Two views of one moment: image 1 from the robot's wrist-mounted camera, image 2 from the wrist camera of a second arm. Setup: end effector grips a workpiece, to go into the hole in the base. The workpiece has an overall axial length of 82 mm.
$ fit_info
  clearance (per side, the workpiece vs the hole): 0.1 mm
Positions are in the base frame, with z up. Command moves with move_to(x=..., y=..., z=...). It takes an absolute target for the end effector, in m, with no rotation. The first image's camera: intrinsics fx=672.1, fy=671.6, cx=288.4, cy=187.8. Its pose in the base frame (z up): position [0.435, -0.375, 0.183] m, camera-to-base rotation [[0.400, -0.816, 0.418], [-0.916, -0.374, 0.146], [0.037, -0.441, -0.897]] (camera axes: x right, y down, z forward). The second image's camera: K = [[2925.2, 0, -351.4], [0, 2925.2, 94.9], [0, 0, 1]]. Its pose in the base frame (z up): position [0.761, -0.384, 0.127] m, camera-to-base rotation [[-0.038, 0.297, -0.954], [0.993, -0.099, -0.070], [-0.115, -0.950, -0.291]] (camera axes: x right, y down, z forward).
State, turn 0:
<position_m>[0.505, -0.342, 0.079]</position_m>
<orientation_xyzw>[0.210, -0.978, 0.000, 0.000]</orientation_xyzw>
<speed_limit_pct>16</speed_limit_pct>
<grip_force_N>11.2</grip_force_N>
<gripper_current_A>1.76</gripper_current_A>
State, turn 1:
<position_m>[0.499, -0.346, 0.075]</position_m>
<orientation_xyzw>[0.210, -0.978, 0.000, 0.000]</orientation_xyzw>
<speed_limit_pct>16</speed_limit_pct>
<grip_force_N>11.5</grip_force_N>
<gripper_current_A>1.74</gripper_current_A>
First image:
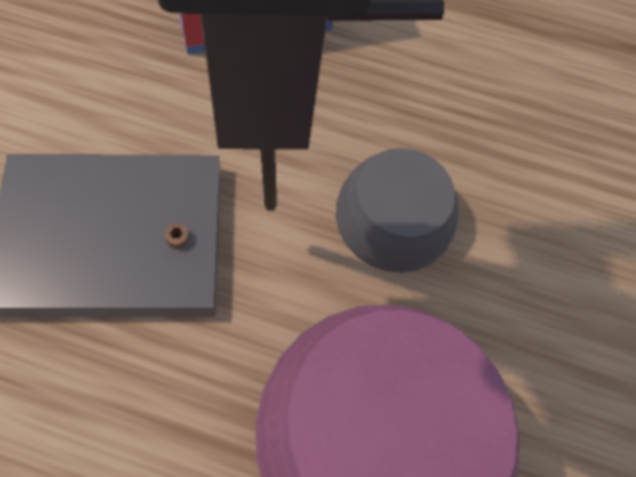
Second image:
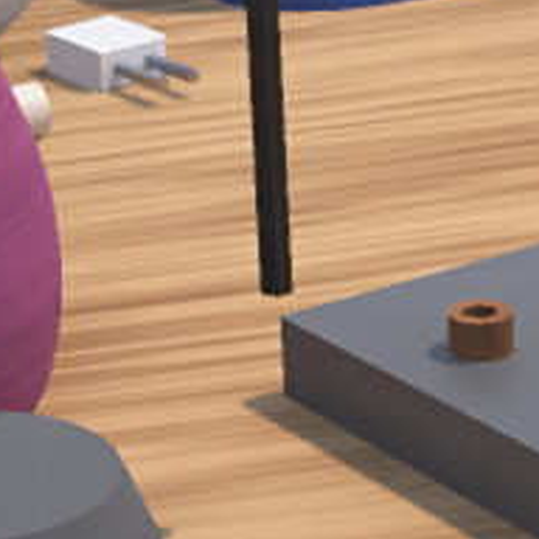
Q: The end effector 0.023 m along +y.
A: move_to(x=0.499, y=-0.323, z=0.075)

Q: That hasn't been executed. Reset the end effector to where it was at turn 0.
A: move_to(x=0.505, y=-0.342, z=0.079)

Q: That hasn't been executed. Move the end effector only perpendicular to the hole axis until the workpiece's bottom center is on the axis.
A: move_to(x=0.485, y=-0.324, z=0.075)
